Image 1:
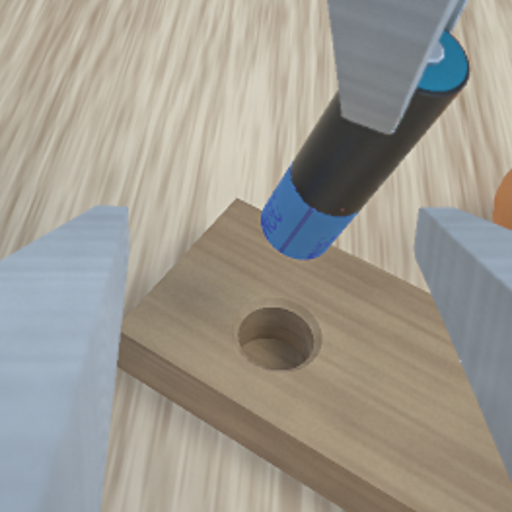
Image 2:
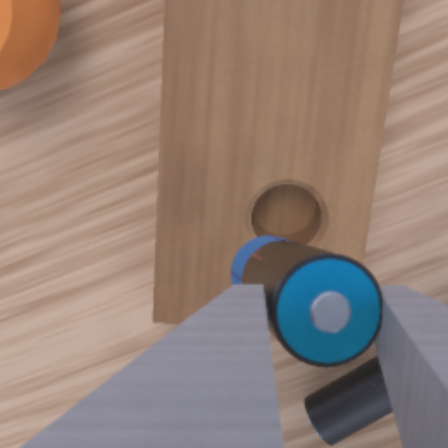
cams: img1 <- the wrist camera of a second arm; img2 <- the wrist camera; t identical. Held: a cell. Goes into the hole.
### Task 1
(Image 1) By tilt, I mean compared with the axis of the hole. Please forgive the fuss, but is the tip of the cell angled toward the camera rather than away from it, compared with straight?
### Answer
No
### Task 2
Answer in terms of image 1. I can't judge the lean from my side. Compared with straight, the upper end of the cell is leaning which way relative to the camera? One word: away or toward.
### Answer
toward
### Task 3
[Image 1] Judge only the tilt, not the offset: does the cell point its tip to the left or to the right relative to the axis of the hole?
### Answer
Left
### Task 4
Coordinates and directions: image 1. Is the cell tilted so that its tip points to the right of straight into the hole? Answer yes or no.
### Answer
no
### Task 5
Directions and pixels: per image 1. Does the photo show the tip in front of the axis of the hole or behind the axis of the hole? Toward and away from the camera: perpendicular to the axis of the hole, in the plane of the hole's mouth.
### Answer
Behind
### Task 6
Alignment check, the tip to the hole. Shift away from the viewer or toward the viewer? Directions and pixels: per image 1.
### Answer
Toward
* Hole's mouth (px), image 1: (276, 333)
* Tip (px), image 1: (296, 226)
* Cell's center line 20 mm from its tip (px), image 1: (337, 170)
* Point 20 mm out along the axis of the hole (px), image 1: (289, 271)
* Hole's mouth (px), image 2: (286, 220)
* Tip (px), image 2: (267, 272)
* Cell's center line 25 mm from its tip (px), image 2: (291, 287)
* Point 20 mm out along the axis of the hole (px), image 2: (293, 251)
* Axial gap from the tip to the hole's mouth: 27 mm
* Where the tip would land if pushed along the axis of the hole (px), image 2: (263, 228)
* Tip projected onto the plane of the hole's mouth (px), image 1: (279, 312)
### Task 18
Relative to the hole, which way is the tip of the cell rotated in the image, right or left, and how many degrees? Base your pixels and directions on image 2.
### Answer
Left, 8.9 degrees
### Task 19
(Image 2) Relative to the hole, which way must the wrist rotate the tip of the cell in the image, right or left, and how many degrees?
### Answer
Right, 8.9 degrees
